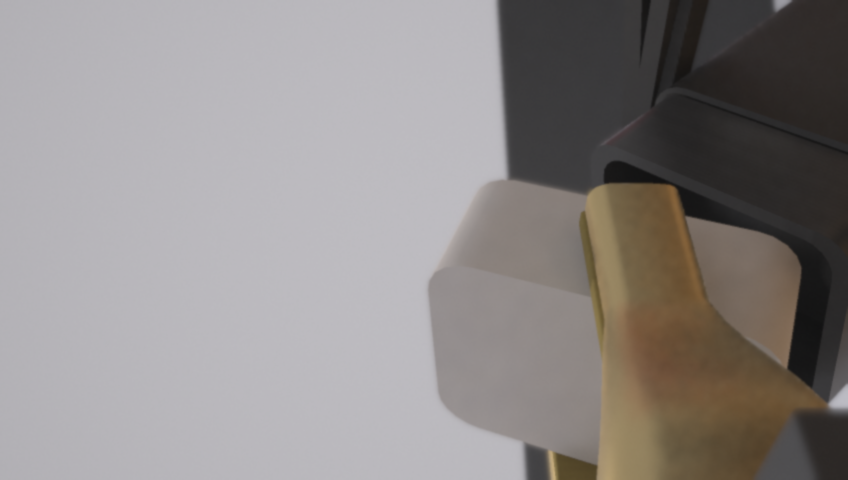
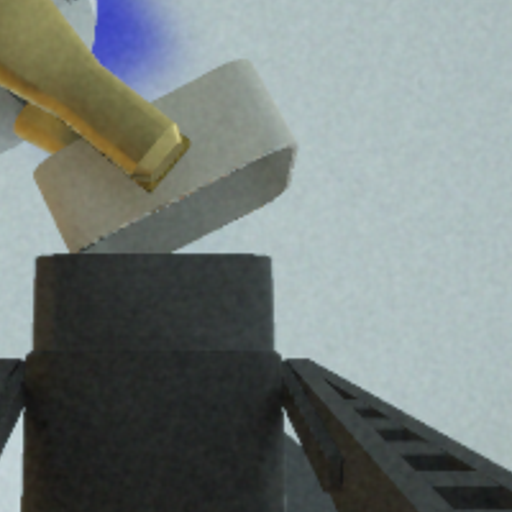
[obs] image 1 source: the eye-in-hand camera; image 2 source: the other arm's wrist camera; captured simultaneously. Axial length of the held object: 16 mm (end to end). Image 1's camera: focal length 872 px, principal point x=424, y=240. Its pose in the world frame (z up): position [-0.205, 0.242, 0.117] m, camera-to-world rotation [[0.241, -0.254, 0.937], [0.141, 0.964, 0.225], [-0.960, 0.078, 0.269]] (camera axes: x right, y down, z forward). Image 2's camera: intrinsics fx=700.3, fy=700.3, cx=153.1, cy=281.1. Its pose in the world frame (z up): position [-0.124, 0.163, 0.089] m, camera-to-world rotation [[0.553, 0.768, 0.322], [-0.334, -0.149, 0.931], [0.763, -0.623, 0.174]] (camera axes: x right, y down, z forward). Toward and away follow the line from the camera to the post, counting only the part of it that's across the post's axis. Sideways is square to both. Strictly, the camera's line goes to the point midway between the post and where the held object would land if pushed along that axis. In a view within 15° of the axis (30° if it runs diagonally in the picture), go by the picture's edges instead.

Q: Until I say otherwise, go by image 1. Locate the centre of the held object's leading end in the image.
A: x=619, y=294
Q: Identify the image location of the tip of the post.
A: x=703, y=276
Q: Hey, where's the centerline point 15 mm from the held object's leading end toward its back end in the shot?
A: x=591, y=379
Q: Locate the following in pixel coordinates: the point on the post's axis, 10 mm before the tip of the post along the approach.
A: x=657, y=317
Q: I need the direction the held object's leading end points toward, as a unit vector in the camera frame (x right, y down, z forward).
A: [0.38, -0.68, 0.63]
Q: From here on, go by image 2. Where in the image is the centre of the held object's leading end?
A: x=191, y=221
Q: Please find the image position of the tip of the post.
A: x=153, y=271
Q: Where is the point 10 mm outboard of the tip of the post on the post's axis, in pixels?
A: x=153, y=217
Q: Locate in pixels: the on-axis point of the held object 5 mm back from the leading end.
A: x=178, y=197
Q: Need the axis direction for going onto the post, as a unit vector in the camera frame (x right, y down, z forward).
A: [0.00, 0.99, -0.16]
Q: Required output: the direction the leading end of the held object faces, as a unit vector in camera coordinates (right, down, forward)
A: [0.44, 0.88, -0.19]
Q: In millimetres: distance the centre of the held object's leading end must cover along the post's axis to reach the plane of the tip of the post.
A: 9.4 mm
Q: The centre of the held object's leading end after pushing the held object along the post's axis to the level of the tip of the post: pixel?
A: x=191, y=272
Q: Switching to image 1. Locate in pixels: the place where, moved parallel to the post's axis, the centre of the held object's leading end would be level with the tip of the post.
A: x=662, y=258
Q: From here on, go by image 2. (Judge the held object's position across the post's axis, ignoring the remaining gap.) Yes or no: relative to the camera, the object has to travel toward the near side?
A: Yes
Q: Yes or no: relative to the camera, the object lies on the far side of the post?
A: Yes
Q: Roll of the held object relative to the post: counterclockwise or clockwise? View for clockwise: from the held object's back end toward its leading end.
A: clockwise
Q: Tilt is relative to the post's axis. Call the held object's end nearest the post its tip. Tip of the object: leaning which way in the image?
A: Right
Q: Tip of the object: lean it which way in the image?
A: Left
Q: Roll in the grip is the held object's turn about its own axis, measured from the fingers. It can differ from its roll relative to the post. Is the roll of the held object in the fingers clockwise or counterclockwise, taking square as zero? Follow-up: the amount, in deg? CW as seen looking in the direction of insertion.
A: counterclockwise, 4 degrees
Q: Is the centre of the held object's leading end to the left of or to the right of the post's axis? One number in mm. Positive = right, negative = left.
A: 6.8
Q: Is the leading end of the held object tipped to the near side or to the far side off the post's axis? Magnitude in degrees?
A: near side, 2 degrees
